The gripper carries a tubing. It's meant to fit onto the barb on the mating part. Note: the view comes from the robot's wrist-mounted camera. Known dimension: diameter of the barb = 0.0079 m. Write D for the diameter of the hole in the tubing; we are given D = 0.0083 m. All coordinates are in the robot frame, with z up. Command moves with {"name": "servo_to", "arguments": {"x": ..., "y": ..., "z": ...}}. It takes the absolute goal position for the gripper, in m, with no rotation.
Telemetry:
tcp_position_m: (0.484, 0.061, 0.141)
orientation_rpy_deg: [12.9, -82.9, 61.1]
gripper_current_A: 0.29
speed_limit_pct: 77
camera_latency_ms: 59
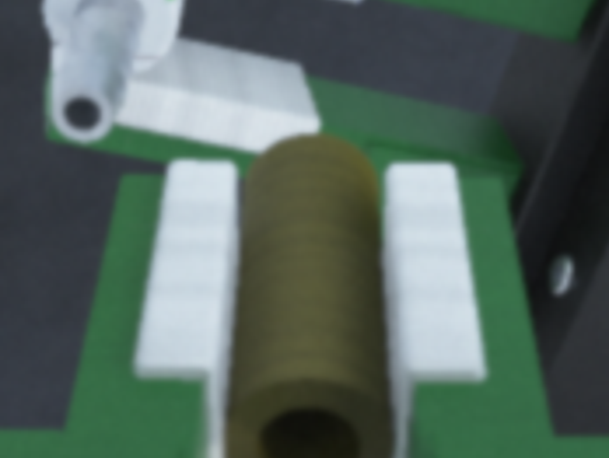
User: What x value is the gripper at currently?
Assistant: 0.484
